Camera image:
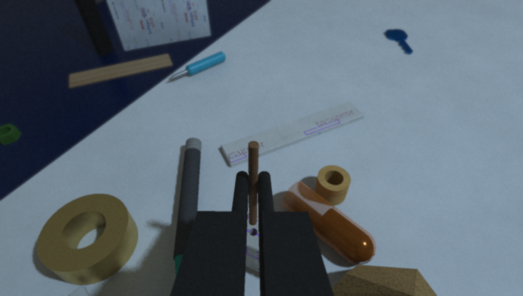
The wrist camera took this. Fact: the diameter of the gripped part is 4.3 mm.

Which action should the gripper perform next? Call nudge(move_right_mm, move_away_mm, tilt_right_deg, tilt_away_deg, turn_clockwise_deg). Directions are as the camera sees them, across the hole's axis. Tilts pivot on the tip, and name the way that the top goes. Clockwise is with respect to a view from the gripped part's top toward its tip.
nudge(0.0, 0.0, -2, -1, 0)
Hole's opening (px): (253, 232)
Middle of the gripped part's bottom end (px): (252, 222)
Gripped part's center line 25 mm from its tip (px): (253, 193)
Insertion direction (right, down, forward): [0.02, 0.68, 0.73]
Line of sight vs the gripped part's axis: 31°
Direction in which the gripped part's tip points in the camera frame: [-0.01, 0.70, 0.71]
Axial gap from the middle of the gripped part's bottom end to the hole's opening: 10.5 mm
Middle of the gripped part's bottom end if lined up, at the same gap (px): (252, 222)
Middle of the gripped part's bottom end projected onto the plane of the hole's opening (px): (253, 232)
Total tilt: 2°
